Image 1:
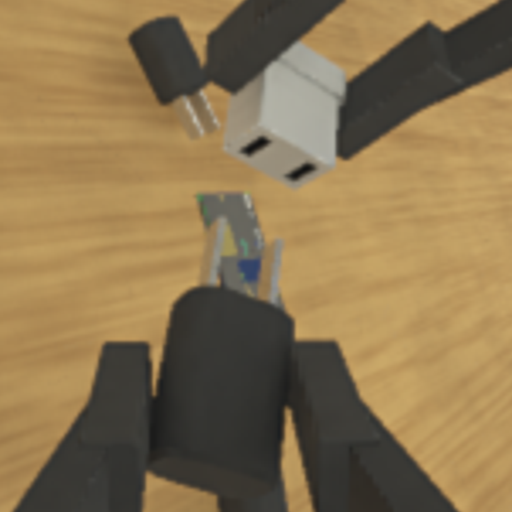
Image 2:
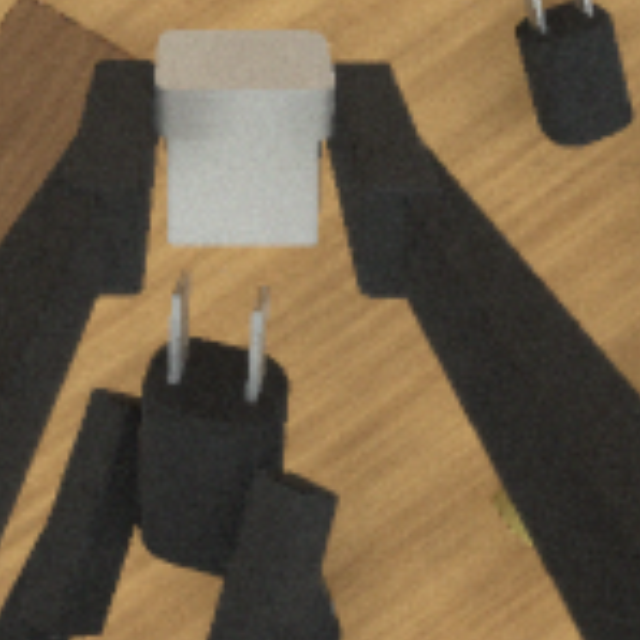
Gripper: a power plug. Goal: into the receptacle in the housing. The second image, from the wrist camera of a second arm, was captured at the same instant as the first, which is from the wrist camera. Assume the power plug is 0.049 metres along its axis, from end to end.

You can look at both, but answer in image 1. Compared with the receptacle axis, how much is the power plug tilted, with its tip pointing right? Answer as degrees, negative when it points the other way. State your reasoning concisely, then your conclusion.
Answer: Tip at (245, 233)
30 mm back along its center line: (224, 374)
If it were straight, that would be at (229, 376)
The difference has a component of 4.9 px left
At about 5.51 px/mm, that's 4.9 / 5.51 = 0.9 mm
Its back end leans asin(0.9 / 30) = 2° that way, so its tip points right
So: 2
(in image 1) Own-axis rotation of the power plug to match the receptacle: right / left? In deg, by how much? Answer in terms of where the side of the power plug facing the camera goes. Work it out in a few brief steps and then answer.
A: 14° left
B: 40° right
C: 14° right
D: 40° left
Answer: Across its tip, its midline runs from (213, 221) to (276, 244)
Matched to the receptacle, that would run from (218, 218) to (272, 247)
So it's rolled about 14° left
So: C
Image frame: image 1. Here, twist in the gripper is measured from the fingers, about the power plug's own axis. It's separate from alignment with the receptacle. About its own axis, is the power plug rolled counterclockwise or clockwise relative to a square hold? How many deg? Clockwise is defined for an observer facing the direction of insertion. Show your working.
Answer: Across its tip, its midline runs from (213, 221) to (276, 244)
Square in the fingers, that would run from (211, 228) to (280, 238)
So it's rolled about 23° clockwise
So: clockwise, 23°
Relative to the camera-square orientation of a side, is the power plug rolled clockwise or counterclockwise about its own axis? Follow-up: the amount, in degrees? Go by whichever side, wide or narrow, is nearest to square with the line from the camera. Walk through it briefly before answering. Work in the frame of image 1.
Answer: Across its tip, its midline runs from (213, 221) to (276, 244)
Square to the camera, that would run from (211, 227) to (280, 238)
So it's rolled about 21° clockwise
So: clockwise, 21°
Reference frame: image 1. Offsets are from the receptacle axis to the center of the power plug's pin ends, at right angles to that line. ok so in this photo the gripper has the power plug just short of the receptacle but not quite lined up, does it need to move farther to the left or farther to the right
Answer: farther to the right
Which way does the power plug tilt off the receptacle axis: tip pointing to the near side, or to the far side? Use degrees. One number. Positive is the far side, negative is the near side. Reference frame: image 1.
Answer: 1
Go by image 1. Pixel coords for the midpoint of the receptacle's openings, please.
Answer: (278, 159)
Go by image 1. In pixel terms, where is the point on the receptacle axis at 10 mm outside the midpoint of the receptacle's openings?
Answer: (274, 199)
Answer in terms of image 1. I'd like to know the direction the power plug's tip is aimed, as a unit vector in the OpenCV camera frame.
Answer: [0.16, -0.79, 0.59]
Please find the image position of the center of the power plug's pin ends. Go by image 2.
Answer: (221, 290)
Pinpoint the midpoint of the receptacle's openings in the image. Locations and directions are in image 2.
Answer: (241, 216)
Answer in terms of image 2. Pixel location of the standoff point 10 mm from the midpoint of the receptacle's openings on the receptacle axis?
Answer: (240, 273)
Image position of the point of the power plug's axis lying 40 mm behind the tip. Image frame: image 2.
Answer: (210, 487)
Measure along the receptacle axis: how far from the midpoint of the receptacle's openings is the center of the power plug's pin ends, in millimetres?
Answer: 17.4 mm
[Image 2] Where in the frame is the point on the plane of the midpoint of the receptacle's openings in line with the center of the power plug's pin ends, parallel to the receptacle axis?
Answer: (221, 195)
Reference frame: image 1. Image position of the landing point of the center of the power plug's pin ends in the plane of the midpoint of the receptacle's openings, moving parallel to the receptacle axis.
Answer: (253, 162)
